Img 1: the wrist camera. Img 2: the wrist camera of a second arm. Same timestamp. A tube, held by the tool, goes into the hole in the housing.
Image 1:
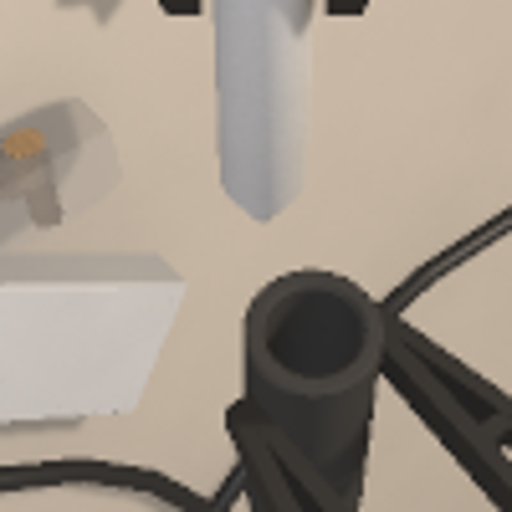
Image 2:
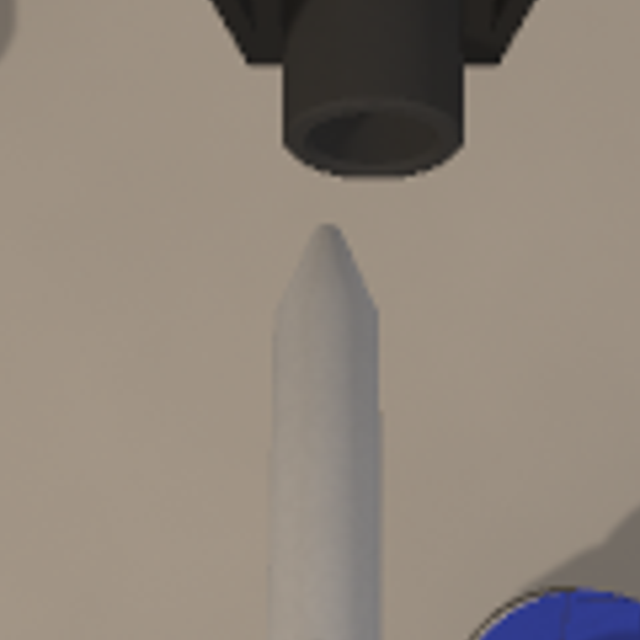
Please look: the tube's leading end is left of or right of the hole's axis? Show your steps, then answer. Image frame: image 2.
Leading end at (327, 229), hole at (373, 144)
Gap along the axis ≈ 1.7 mm
Pushed straight in, it lands at (327, 210)
Its miss has a component of 44.9 px left
Scale that way ≈ 12.86 px/mm
Offset = 44.9 / 12.86 = 3.5 mm
Answer: left
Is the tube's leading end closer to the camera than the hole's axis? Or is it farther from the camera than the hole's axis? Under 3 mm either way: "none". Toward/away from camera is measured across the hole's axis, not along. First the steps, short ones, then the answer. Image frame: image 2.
Image 2: leading end at (327, 229), hole at (373, 144)
Image 1: leading end at (263, 213), hole at (313, 329)
Let g be the gap along the axis, d the offset away from image 2's camera, and s the offset to the right in image 2
s ≈ -3.5 mm
In image 2 it looks 6.9 mm out along the axis: 0.9 g + 0.43 d + 0.01 s = 6.9
In image 1 it looks -5.6 mm across the axis (right is positive): -0.66 d - 0.75 s = -5.6
Solving: g = 1.8 mm, d = 12.5 mm
Answer: farther
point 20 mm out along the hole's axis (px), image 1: (319, 225)
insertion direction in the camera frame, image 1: [0.00, 0.51, 0.86]
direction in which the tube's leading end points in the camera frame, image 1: [0.00, 0.51, 0.86]
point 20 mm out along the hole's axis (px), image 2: (373, 400)
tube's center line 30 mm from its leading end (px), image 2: (323, 602)
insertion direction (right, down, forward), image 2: [0.00, -0.92, 0.40]
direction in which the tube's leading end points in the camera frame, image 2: [0.00, -0.92, 0.40]
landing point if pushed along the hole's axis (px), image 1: (263, 222)
